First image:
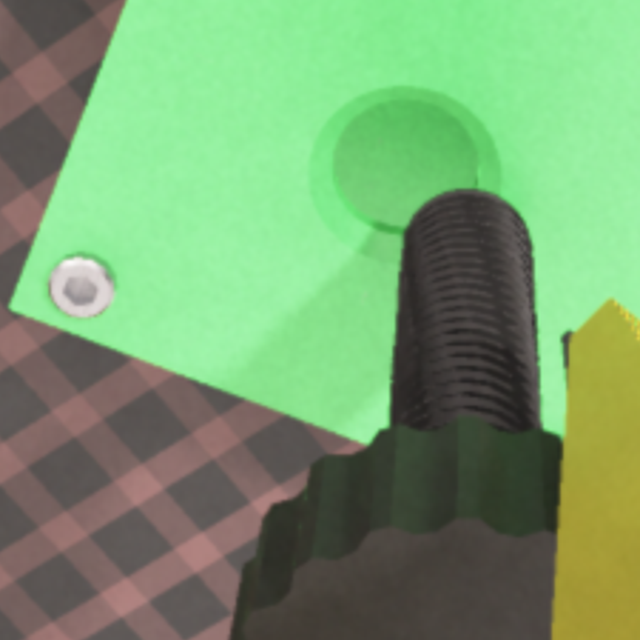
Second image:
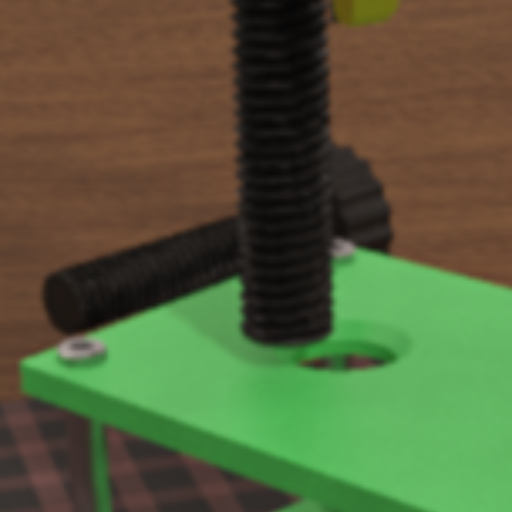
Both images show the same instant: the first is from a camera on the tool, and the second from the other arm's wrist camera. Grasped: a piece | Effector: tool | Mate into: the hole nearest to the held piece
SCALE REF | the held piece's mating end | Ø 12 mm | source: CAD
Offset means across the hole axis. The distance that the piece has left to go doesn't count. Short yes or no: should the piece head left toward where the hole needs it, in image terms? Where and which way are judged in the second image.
No
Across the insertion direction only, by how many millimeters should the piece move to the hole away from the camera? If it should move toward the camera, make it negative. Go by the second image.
+3.7 mm
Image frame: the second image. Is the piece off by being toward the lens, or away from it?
Toward the lens, 3.7 mm.
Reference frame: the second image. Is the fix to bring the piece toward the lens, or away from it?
Away from the lens, 3.7 mm.
